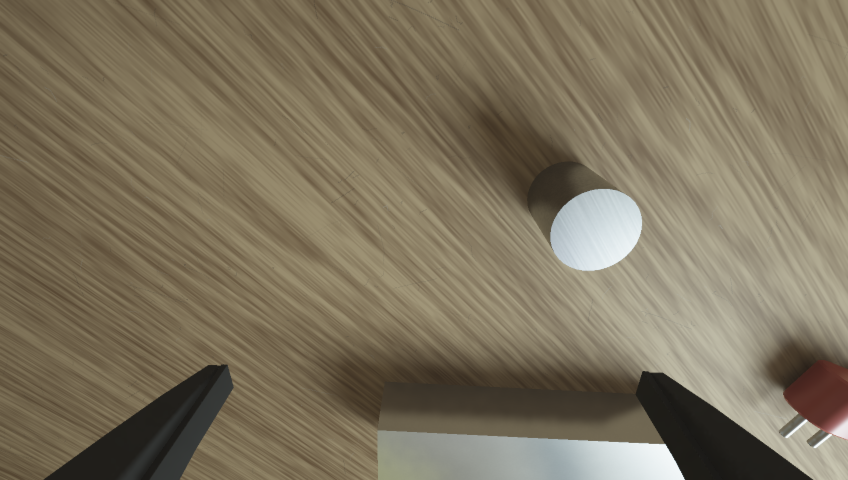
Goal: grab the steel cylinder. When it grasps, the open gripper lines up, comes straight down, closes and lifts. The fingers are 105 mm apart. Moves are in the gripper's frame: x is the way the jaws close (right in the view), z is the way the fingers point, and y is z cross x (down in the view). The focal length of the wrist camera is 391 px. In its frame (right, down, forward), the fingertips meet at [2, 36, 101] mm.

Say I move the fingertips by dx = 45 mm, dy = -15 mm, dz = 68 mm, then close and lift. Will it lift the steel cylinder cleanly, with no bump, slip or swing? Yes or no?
Yes

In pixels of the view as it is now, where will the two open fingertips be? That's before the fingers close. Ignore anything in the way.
[415, 223] and [682, 225]

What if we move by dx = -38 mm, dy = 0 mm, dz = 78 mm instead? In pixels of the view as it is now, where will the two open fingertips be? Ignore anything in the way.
[229, 244] and [465, 247]

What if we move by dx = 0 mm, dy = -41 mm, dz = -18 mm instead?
[133, 272] and [744, 278]
